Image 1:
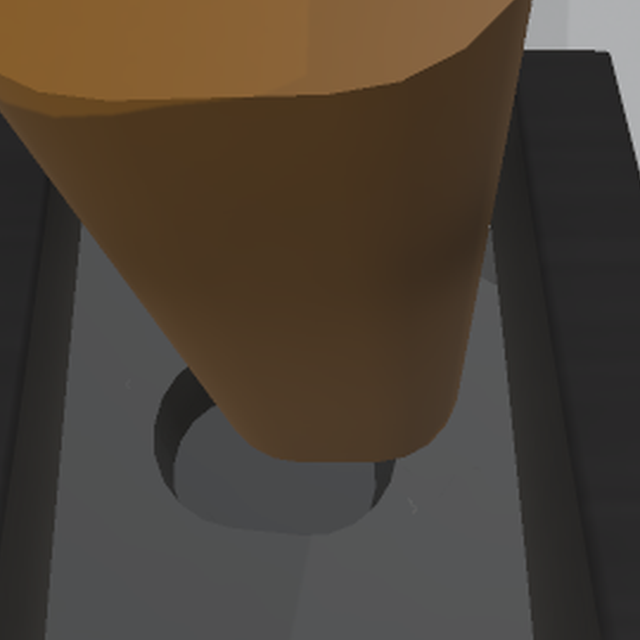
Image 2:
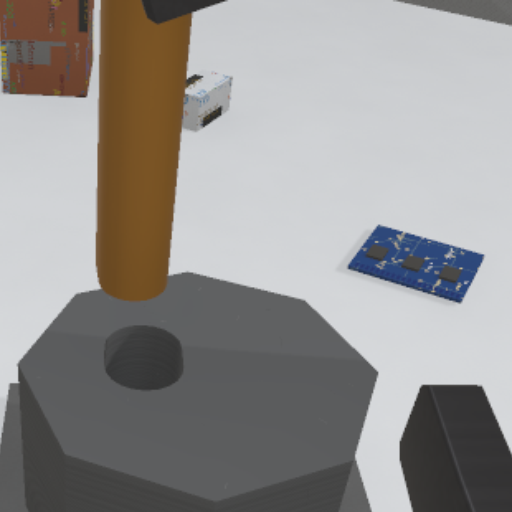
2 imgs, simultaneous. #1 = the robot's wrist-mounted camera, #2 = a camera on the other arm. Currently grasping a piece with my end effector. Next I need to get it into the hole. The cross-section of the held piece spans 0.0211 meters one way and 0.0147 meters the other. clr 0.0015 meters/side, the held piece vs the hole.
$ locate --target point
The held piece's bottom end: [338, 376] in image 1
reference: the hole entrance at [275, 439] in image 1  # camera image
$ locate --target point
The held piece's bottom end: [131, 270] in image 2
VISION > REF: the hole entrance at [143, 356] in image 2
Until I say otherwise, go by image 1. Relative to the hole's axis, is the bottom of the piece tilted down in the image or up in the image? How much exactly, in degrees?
down, 0.4°
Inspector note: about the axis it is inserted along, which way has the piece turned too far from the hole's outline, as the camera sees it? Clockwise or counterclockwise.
counterclockwise
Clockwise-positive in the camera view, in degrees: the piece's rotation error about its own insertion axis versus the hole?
-6.1°
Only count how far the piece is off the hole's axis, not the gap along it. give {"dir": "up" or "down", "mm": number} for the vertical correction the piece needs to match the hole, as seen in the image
{"dir": "down", "mm": 3}
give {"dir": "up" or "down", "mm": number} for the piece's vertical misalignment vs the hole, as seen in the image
{"dir": "up", "mm": 3}
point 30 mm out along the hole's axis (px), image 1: [276, 390]
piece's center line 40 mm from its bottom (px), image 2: [141, 90]
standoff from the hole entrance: 19 mm
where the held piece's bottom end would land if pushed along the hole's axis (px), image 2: [127, 342]
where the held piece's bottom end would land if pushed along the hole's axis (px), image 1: [330, 408]
